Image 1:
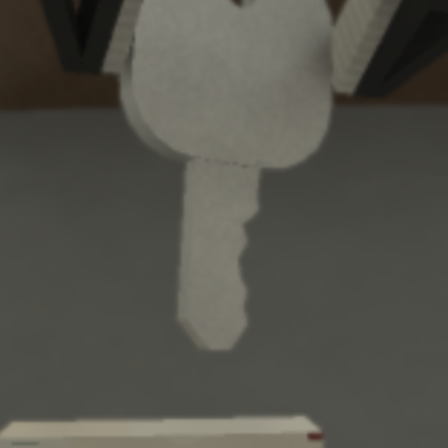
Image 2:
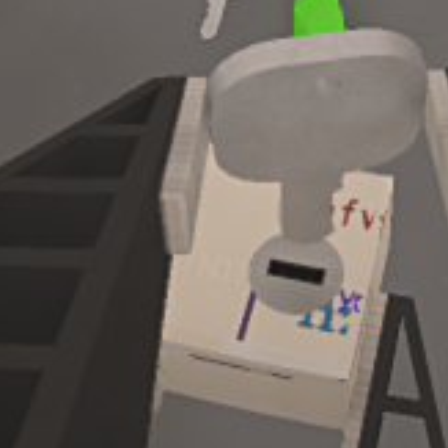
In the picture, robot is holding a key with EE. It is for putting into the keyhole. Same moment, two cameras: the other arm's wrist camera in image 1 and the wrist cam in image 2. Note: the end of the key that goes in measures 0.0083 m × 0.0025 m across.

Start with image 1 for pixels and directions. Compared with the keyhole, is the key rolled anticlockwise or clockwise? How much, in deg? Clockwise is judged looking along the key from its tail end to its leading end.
Anticlockwise, 24°
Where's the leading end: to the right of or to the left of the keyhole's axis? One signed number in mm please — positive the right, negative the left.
1.6
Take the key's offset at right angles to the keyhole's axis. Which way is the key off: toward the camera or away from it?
Away from the camera, 2.4 mm.
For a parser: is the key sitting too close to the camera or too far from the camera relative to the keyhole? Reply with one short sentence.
It is too far from the camera.
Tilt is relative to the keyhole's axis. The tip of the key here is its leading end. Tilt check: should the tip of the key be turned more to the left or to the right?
right
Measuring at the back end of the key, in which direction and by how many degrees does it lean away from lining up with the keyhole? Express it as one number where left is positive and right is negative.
-4°
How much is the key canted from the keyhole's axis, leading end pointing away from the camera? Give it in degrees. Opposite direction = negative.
3
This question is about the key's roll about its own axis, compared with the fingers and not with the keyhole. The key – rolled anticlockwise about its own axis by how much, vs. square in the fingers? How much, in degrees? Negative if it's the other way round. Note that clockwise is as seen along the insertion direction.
9
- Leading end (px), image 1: (214, 349)
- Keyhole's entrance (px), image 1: (201, 420)
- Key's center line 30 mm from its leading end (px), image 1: (229, 82)
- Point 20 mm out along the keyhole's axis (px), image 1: (197, 234)
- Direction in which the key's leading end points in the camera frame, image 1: [-0.05, 1.00, -0.04]
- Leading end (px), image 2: (309, 235)
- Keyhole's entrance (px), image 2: (296, 272)
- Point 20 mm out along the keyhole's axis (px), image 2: (289, 201)
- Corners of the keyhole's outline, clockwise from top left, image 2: (270, 258), (326, 269), (322, 286), (265, 274)
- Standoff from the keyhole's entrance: 7.7 mm
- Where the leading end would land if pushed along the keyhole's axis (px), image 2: (311, 261)
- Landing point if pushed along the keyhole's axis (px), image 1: (216, 419)
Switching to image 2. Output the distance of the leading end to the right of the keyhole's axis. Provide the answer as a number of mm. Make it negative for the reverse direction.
2.3
